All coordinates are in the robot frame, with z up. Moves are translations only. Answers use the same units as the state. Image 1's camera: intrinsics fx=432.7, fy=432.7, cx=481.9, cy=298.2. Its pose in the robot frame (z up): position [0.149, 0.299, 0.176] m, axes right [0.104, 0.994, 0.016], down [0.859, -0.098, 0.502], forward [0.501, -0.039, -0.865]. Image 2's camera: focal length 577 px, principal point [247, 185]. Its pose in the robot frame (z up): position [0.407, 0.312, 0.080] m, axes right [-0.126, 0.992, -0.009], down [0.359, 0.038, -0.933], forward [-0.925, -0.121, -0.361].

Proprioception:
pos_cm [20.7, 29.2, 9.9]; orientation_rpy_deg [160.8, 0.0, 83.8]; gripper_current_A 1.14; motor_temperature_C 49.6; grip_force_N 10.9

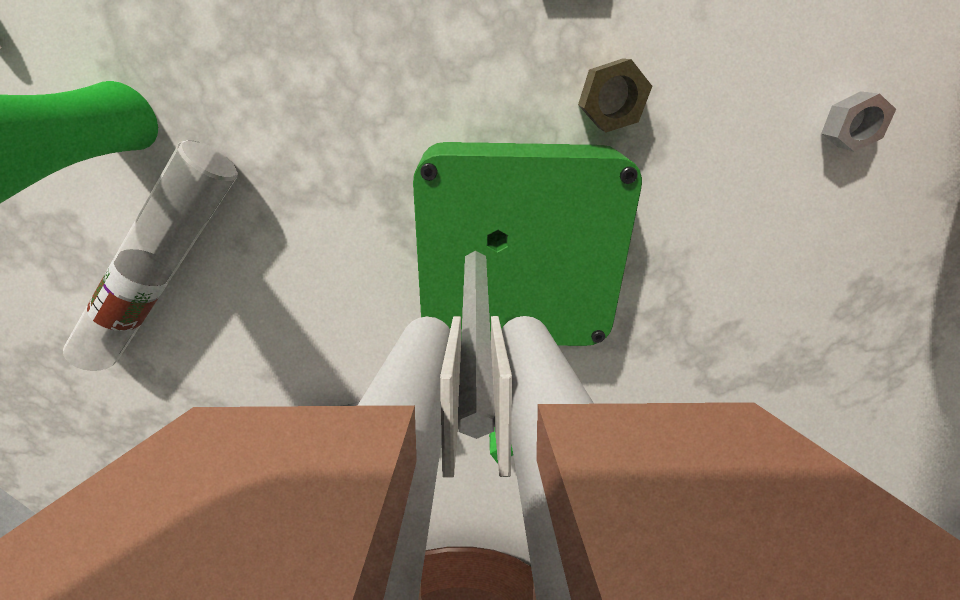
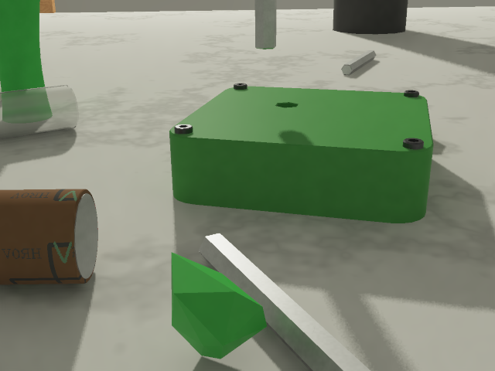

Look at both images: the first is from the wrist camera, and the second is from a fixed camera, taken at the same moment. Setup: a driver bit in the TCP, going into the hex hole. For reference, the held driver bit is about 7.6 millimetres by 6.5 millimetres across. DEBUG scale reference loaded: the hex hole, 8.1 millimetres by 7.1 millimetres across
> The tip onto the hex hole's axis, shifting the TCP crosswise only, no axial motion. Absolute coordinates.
[20.9, 30.0, 9.9]
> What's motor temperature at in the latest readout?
49.6 C
